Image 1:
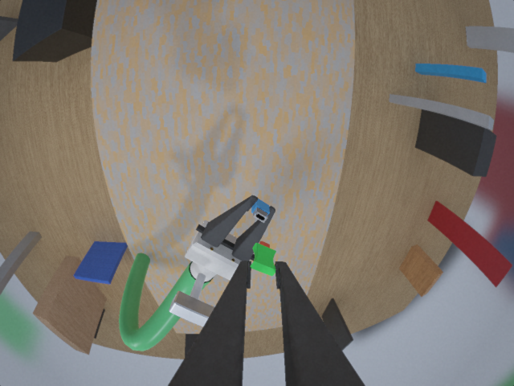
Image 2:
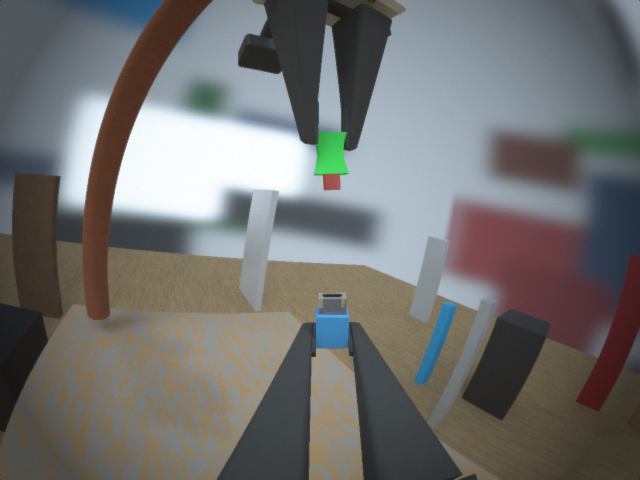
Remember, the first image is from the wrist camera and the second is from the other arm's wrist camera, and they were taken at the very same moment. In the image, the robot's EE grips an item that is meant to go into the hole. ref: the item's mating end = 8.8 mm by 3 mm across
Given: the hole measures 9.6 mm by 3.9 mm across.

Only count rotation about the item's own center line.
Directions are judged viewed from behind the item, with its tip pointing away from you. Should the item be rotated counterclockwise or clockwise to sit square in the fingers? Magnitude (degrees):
24° counterclockwise
